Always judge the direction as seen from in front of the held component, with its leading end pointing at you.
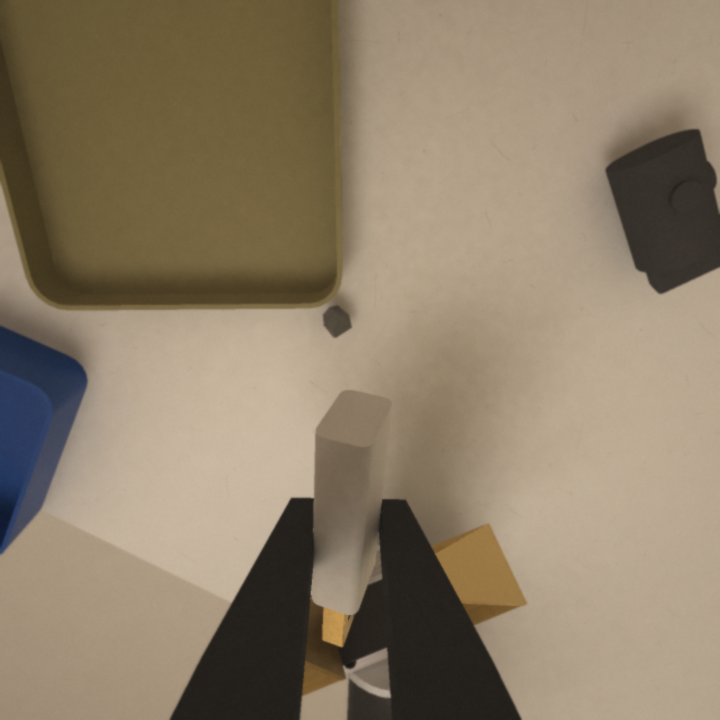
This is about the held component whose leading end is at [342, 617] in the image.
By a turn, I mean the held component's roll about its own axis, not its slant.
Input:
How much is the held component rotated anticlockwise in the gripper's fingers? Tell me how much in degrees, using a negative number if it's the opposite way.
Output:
+19
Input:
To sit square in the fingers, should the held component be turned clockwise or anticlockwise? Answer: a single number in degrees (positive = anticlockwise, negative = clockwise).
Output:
-19
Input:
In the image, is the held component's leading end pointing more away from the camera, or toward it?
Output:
Away
